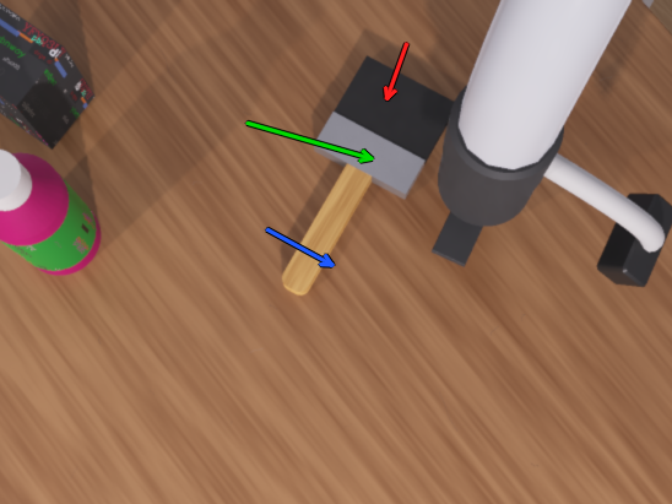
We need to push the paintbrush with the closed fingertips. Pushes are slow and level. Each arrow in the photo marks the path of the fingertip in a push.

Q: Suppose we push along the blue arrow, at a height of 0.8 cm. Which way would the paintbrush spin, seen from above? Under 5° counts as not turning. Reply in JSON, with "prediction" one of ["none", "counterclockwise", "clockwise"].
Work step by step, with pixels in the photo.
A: The push goes from (267, 229) to (331, 264).
In the photo, it goes mostly right.
The center of mass is at (367, 159).
The push's line passes below the center of mass.
Pushing right, below the center of mass, turns it counterclockwise.
Answer: {"prediction": "counterclockwise"}
